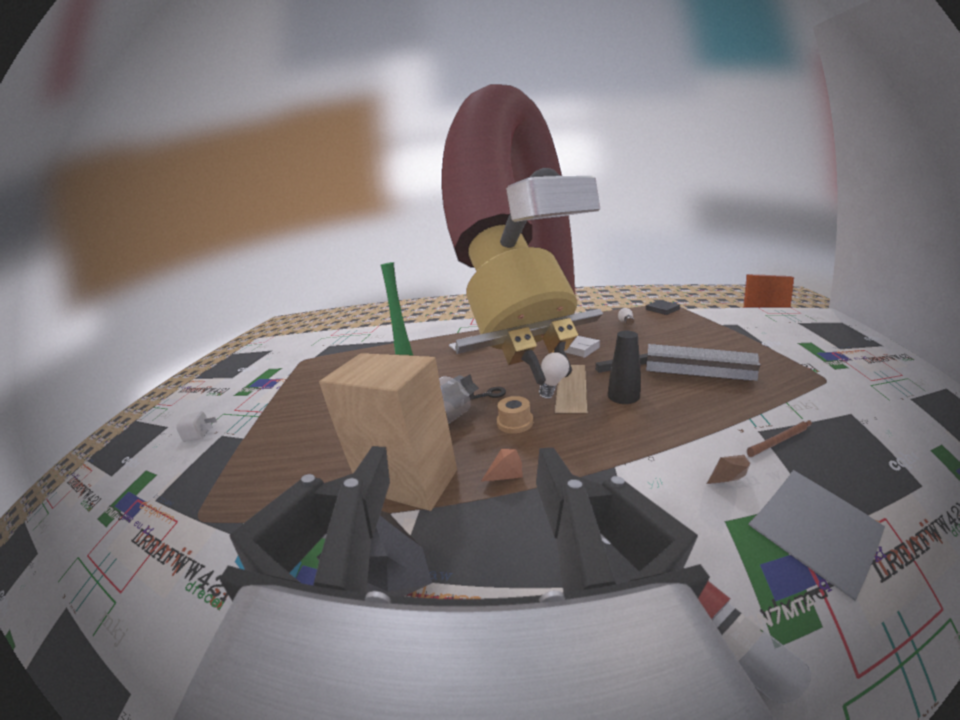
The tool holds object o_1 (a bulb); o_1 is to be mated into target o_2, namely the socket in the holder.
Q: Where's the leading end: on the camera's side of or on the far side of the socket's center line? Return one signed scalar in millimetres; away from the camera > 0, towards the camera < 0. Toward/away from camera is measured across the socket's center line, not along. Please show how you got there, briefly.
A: Leading end at (545, 394), socket at (513, 404)
Gap along the axis ≈ 2.0 mm
Pushed straight in, it lands at (545, 396)
Its miss has a component of 5.4 px away from the camera
Scale that way ≈ 0.65 px/mm
Offset = 5.4 / 0.65 = 8.3 mm
Answer: 8.3
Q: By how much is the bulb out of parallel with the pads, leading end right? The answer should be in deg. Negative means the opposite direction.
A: -18
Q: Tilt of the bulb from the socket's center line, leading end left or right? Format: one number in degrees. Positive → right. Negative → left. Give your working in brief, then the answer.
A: Leading end at (545, 394)
30 mm back along its center line: (557, 361)
If it were straight, that would be at (543, 360)
The difference has a component of 13.5 px right
At about 1.32 px/mm, that's 13.5 / 1.32 = 10.2 mm
Its tail end leans asin(10.2 / 30) = 20° that way, so its leading end points left
Answer: -20
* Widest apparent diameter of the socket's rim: 17 px
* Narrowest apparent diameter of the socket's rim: 9 px
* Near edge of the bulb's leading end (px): (545, 398)
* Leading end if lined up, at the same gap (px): (513, 402)
